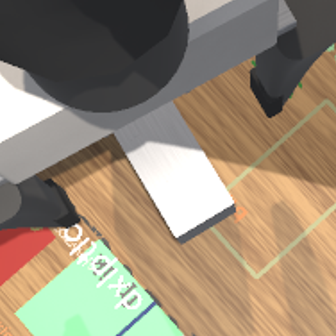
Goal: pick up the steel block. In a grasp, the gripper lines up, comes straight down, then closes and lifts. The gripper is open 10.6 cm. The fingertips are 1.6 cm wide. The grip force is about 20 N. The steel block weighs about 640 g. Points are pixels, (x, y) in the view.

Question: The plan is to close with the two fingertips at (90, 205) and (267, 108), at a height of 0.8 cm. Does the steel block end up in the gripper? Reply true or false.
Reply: true
